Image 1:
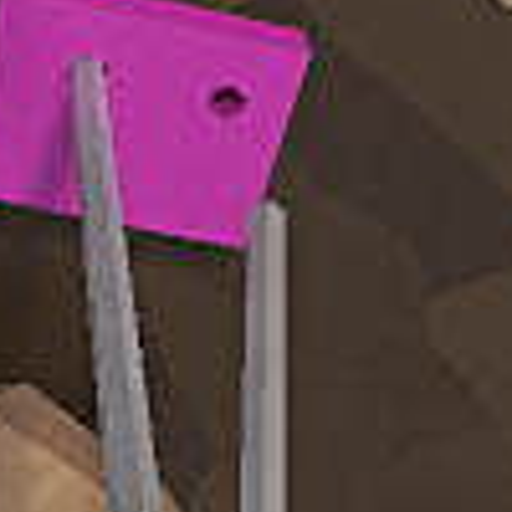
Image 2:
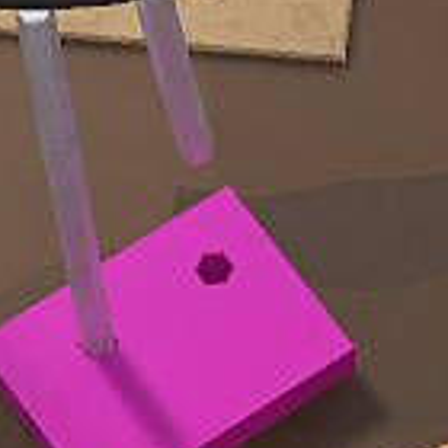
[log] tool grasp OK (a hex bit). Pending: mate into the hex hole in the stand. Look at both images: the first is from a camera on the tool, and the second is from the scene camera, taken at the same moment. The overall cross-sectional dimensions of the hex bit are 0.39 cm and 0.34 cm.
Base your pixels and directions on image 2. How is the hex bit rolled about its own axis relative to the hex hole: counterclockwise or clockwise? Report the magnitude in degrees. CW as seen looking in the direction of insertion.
counterclockwise, 14 degrees

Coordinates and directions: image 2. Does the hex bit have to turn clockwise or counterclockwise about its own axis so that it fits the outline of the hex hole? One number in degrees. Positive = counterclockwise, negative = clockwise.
-14

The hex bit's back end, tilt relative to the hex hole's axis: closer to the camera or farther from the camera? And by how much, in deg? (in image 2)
closer, 9 degrees

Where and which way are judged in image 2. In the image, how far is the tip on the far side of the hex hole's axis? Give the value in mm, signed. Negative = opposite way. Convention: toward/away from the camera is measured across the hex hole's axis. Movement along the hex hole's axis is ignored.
1

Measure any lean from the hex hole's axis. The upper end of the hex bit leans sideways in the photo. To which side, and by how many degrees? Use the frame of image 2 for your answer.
Left, 3°

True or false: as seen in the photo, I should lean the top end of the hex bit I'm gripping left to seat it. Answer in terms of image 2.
False

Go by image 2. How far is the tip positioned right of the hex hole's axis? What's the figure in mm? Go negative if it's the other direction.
0
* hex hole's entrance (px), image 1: (226, 103)
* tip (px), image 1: (266, 215)
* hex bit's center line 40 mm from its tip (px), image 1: (262, 500)
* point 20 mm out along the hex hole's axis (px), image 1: (249, 193)
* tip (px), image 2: (196, 149)
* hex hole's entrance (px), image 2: (214, 268)
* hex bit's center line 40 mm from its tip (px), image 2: (160, 24)
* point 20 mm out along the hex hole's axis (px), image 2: (204, 189)
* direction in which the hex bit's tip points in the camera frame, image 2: [-0.02, 0.28, 0.96]
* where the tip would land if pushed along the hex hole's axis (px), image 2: (210, 257)
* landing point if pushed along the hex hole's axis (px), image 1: (233, 93)

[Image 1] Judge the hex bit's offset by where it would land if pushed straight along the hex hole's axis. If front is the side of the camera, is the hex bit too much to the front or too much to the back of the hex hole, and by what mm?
Too much to the front, 1 mm.
